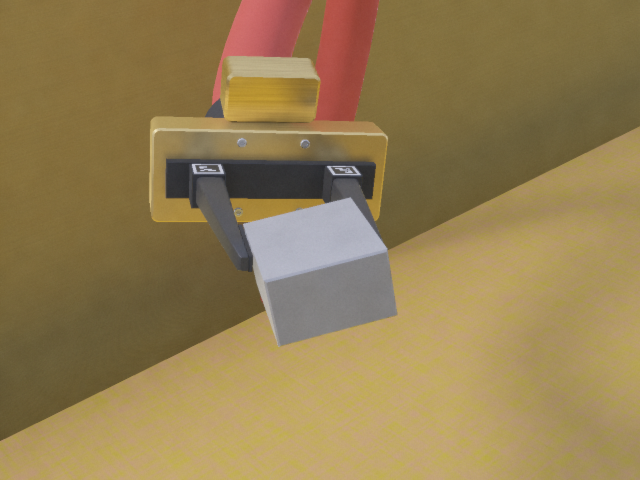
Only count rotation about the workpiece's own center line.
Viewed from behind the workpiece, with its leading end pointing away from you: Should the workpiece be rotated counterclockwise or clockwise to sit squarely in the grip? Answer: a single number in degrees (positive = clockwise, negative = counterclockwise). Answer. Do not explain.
-15

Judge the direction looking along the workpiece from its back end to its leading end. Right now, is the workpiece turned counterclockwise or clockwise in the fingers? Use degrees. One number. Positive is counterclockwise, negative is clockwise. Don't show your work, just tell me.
-15

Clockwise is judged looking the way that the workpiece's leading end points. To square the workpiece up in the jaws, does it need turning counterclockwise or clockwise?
Counterclockwise
